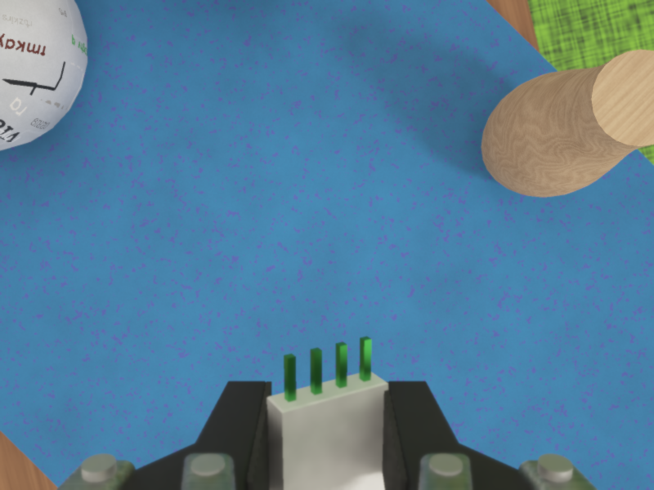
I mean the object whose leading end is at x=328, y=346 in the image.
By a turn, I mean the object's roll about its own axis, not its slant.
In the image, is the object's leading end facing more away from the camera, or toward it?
toward
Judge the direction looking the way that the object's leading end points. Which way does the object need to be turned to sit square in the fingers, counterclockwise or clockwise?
counterclockwise
